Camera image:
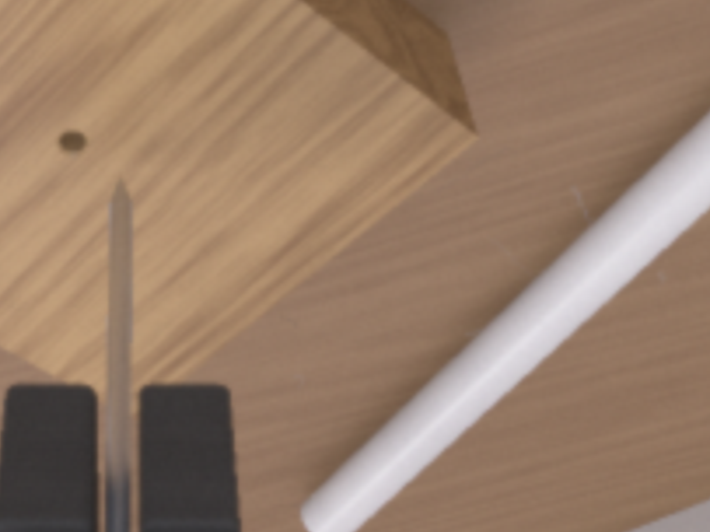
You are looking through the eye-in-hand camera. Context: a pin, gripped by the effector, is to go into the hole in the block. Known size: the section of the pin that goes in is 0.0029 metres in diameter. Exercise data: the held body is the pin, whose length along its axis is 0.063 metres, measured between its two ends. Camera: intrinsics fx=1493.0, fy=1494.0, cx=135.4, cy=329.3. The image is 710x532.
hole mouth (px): (73, 143)
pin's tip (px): (120, 178)
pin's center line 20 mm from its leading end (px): (119, 302)
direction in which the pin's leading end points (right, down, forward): [0.00, -0.79, 0.61]
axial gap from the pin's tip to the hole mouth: 3.0 mm
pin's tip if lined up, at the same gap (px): (72, 158)
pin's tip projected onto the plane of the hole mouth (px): (120, 163)
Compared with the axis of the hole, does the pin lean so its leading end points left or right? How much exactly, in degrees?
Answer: 1° right
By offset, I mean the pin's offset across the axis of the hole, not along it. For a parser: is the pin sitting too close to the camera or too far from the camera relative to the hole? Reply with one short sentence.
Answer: It is too far from the camera.
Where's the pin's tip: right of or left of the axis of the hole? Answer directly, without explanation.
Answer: right
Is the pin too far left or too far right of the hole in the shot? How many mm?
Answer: Right, 6.0 mm
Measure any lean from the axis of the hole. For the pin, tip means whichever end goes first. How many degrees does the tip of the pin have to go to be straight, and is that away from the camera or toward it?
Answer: 8°, away from the camera
